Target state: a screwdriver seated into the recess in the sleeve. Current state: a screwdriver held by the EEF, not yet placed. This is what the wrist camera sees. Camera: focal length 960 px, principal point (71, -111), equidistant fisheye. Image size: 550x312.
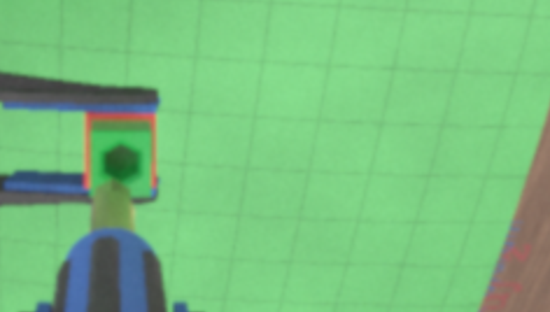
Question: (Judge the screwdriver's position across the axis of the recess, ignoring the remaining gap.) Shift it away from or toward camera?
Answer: Toward
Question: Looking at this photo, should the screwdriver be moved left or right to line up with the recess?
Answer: It should be moved right.
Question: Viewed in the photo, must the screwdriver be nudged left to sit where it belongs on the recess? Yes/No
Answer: No
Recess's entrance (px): (121, 164)
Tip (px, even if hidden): (112, 197)
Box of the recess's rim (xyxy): [103, 145, 139, 182]
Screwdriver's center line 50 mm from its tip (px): (111, 278)
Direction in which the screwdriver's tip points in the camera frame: [0.04, 0.02, 1.00]
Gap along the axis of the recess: 8.9 mm
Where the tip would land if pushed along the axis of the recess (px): (112, 186)
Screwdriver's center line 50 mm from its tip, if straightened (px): (111, 278)
